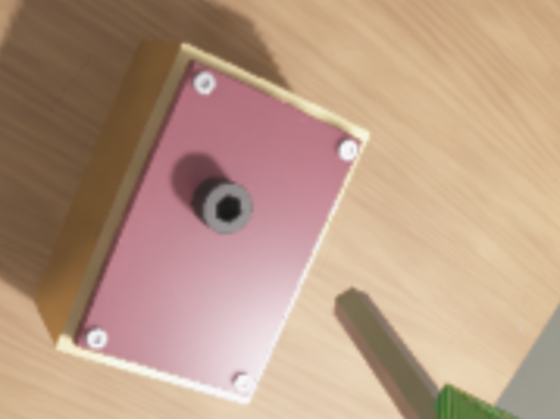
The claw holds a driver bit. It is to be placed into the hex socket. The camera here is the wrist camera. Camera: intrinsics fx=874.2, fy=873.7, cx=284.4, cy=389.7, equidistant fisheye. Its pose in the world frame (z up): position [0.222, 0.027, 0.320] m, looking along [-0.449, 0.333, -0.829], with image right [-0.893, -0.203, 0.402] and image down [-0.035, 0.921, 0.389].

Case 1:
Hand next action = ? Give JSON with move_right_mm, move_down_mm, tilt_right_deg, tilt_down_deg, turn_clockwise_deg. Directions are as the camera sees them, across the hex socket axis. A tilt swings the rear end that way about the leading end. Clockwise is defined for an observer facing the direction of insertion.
{"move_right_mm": 2.7, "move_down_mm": -2.9, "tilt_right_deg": 6, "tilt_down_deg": -11, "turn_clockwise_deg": -2}

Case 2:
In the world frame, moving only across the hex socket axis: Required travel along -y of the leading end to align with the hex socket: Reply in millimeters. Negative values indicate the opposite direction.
3

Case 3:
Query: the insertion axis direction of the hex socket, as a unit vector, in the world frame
[0.00, 0.00, -1.00]

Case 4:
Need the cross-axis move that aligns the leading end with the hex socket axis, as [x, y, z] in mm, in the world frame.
[-2.0, -3.4, 0.0]
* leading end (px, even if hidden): x=349, y=302
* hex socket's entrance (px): x=228, y=209
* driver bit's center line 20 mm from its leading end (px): x=383, y=350
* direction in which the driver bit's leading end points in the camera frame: [-0.30, -0.57, 0.76]
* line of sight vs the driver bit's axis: 37°
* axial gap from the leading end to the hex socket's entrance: 86 mm
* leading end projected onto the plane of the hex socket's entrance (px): x=220, y=218
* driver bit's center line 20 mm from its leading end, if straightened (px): x=394, y=332
